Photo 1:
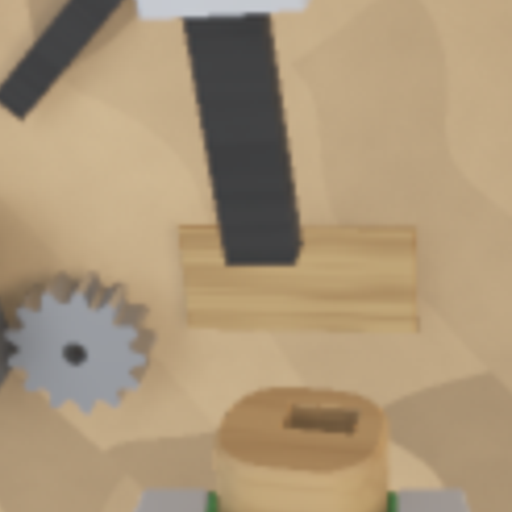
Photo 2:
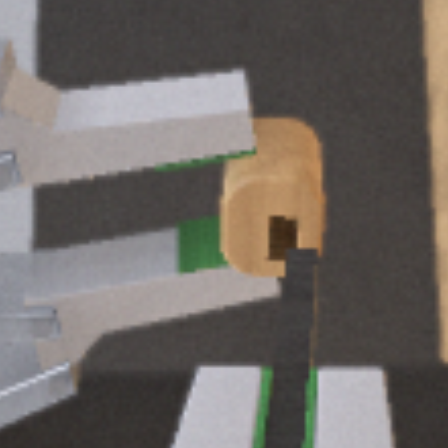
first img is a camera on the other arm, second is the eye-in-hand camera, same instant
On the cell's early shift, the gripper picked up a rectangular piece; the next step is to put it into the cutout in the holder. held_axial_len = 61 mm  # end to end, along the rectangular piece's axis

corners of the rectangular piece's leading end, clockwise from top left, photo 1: (234, 248), (303, 246), (296, 266), (225, 268)
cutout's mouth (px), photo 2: (283, 239)
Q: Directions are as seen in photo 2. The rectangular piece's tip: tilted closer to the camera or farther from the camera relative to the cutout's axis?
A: farther
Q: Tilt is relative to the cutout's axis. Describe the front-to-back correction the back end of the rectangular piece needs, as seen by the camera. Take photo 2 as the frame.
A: Leaning away from the camera
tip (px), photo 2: (302, 271)
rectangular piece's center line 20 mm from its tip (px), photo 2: (297, 335)
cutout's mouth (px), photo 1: (321, 418)
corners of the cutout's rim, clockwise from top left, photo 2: (270, 216), (299, 217), (296, 261), (268, 260)
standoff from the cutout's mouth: 22.5 mm
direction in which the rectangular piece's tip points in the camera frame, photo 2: [0.02, -0.30, 0.95]
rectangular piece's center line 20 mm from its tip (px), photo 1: (243, 119)
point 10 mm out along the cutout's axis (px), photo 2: (283, 268)
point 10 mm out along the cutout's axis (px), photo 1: (319, 355)
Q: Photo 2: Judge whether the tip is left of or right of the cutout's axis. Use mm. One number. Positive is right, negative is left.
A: 3.4
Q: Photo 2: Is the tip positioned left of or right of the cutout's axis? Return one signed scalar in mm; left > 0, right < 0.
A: -3.4
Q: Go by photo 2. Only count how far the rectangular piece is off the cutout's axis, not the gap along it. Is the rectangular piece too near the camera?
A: Yes
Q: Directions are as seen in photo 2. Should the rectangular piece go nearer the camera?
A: No
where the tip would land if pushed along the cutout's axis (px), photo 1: (272, 400)
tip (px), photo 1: (264, 257)
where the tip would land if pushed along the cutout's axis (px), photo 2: (301, 205)
